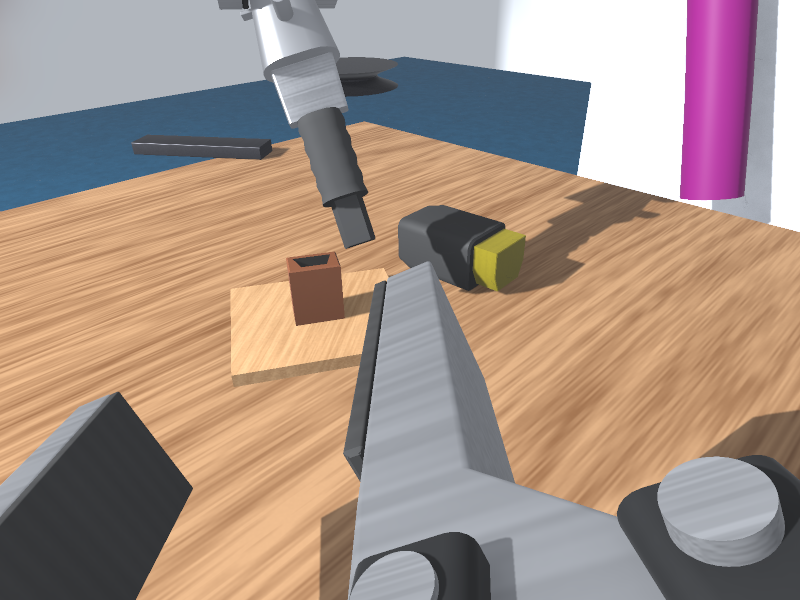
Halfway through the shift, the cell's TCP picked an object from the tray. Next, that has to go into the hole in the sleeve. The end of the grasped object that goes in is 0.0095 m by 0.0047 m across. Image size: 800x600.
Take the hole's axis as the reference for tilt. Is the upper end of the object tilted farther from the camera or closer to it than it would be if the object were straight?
farther

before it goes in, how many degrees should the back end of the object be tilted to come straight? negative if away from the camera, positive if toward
+32°

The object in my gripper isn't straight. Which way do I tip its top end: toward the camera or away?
Toward the camera.

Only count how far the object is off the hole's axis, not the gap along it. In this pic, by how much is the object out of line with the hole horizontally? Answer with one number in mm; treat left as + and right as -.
-14.0 mm

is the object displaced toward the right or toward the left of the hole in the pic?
toward the right

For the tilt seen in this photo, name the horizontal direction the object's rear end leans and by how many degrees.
Left, 13°
